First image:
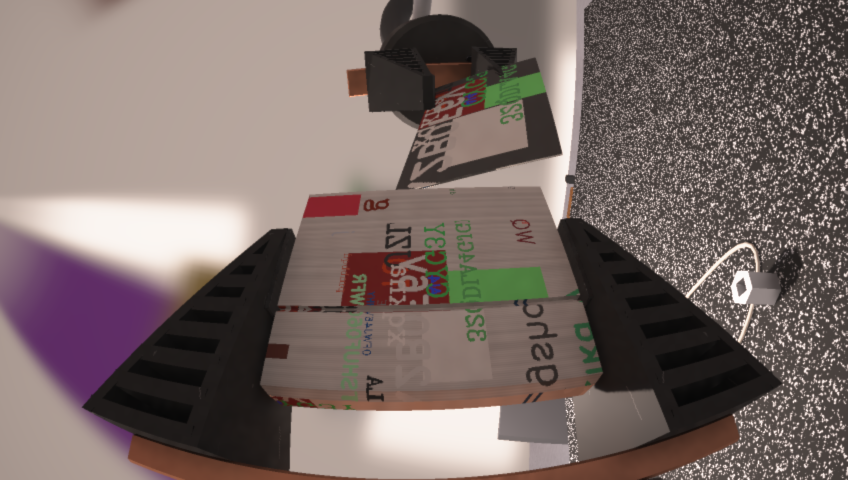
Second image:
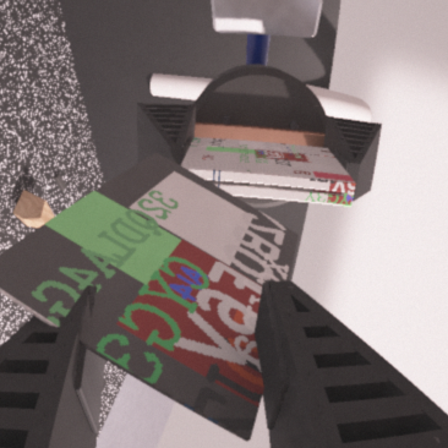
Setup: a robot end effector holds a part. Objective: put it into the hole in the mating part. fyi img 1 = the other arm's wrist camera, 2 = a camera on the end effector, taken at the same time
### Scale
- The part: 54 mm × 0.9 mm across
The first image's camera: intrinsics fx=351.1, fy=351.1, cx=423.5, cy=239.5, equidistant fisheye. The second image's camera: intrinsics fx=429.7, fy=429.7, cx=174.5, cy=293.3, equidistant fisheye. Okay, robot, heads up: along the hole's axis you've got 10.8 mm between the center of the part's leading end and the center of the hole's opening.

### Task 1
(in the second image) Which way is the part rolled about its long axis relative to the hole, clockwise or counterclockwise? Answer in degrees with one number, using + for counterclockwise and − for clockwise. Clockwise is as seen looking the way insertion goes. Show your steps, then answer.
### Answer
Across its leading end, its midline runs from [159, 155] to [294, 233]
Matched to the hole, that would run from [153, 183] to [305, 204]
So it's rolled about 24° clockwise
Answer: -24
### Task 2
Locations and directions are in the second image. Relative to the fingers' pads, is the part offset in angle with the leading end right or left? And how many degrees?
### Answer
19° right
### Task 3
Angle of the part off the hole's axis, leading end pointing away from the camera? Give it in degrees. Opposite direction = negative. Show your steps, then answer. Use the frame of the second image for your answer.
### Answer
Leading end at [226, 192]
50 mm back along its center line: [177, 259]
If it were straight, that would be at [220, 267]
The difference has a component of 7.2 px closer to the camera
At about 3.95 px/mm, that's 7.2 / 3.95 = 1.8 mm
Its rear end leans asin(1.8 / 50) = 2° that way, so its leading end points farther from the camera
Answer: +2
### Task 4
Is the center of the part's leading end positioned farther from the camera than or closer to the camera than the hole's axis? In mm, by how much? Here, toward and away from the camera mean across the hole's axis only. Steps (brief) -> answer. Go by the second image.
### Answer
The second image: leading end at [226, 192], hole at [268, 186]
The first image: leading end at [472, 175], hole at [425, 200]
Let g be the gap along the axis, d the offset away from the second image's camera, and s the offset to the right in the second image
s ≈ -14.1 mm
In the second image it looks -0.4 mm out along the axis: 0.32 g + 0.94 d + 0.14 s = -0.4
In the first image it looks 7.1 mm out along the axis: 0.65 g - 0.75 d + 0.1 s = 7.1
Solving: g = 10.8 mm, d = -2.0 mm
Answer: 2.0 mm closer
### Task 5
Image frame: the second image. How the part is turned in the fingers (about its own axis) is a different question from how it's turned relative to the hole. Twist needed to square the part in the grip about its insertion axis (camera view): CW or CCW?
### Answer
CCW
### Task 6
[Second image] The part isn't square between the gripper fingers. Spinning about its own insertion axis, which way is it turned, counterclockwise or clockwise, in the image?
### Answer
clockwise
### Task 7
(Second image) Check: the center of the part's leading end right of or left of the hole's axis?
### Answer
left
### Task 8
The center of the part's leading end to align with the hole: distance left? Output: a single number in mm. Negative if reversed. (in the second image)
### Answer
-14.1
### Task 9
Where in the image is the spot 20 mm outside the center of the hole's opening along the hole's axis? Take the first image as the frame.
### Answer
[423, 159]
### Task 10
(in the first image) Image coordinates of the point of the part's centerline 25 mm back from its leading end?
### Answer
[477, 132]
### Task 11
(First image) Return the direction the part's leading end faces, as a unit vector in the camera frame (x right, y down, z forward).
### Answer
[-0.17, 0.73, -0.66]
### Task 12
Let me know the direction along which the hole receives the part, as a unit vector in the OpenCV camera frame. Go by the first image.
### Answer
[0.02, 0.73, -0.68]
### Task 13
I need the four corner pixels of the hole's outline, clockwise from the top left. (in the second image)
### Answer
[193, 179], [341, 192], [340, 195], [193, 182]
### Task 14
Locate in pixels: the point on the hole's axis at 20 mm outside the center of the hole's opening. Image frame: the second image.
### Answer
[272, 206]
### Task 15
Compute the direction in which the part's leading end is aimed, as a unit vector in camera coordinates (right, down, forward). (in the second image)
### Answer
[0.33, -0.50, 0.80]
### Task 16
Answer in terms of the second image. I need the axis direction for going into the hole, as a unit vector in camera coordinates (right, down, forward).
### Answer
[0.14, -0.54, 0.83]
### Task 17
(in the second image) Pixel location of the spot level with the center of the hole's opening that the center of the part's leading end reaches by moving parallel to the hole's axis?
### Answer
[227, 182]
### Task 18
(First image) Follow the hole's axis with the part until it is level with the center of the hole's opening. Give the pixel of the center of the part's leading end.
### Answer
[477, 198]
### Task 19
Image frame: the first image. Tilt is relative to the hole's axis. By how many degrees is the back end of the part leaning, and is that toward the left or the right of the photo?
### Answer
11°, toward the right.
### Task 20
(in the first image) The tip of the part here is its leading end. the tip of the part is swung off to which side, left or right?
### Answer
left
